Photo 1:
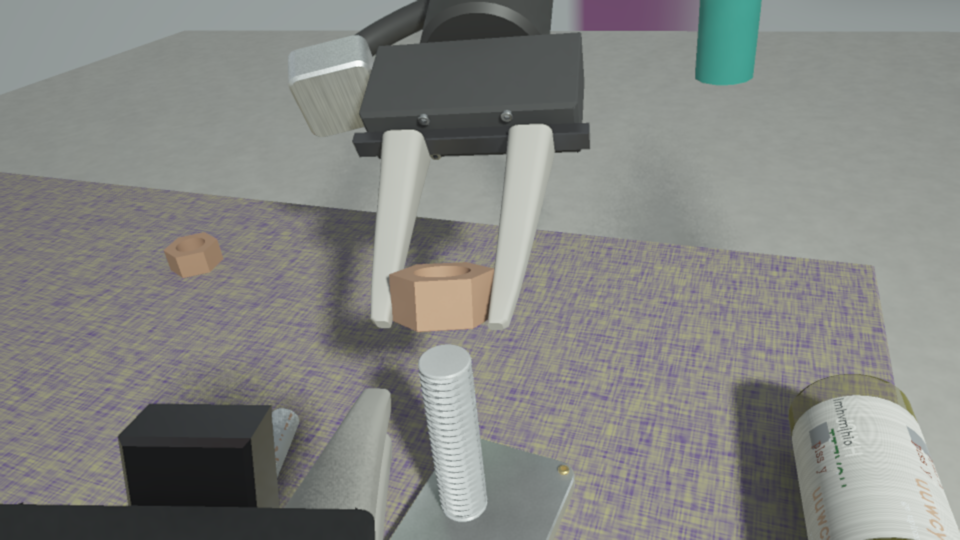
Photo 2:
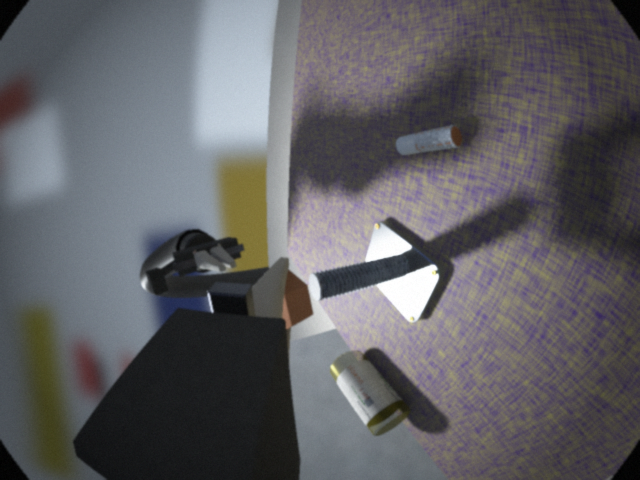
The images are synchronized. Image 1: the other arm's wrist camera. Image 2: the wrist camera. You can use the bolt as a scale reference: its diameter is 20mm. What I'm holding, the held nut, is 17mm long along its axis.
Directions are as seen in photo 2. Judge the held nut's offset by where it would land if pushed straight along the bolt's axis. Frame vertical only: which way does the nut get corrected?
Toward the top
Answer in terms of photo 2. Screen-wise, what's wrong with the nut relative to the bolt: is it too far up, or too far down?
It's too far down on the screen.
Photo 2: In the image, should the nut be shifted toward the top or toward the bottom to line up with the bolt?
Toward the top
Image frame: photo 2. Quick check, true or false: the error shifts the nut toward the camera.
True
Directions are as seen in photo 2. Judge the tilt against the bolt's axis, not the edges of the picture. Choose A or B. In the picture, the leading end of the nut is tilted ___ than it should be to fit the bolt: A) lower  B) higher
B
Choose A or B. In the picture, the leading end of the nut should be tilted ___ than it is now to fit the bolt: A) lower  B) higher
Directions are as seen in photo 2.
A
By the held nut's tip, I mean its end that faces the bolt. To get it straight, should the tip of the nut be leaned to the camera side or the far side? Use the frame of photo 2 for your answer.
Lean it 19° to the camera side.
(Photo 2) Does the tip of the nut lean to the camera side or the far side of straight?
It leans to the far side, by 19°.
